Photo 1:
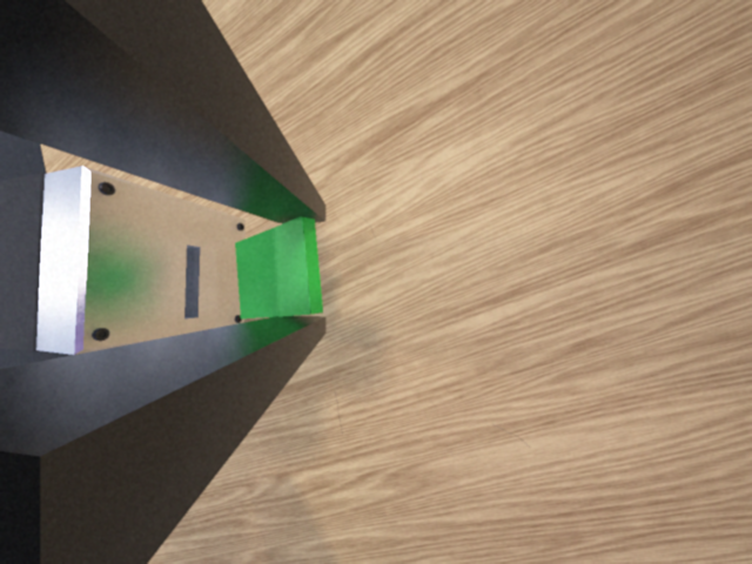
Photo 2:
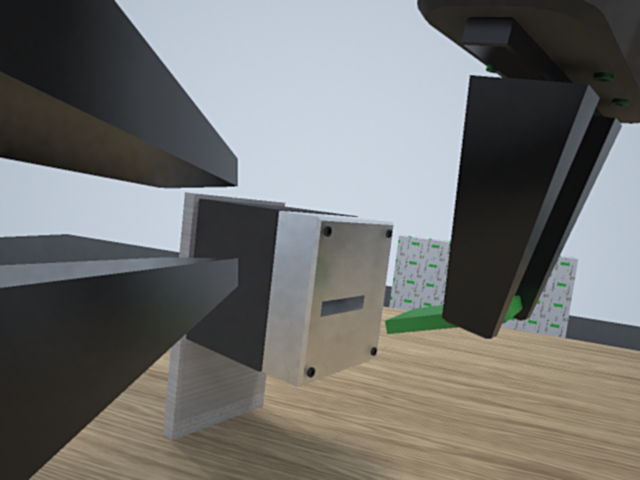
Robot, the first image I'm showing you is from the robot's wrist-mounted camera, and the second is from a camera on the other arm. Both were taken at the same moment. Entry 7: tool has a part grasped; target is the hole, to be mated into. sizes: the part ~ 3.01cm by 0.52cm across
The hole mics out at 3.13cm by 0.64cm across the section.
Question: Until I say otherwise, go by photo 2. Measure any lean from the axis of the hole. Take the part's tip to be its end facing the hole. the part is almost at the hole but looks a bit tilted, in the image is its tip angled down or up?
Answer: its tip is angled down.

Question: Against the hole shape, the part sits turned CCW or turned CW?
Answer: CCW
